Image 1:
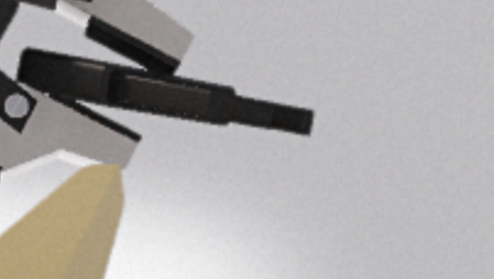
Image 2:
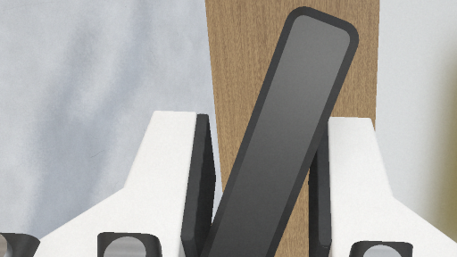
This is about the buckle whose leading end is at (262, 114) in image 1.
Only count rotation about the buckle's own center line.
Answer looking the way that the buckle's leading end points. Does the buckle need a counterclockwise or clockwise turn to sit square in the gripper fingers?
Counterclockwise
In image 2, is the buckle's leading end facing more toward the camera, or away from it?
Away
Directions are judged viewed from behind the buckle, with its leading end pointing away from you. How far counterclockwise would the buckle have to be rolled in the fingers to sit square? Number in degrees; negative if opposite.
19
